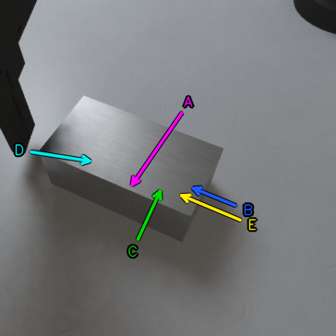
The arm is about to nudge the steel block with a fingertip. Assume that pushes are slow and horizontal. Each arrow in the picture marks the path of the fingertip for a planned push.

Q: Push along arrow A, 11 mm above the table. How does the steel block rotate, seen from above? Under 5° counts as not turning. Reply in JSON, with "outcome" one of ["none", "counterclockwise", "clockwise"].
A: {"outcome": "clockwise"}
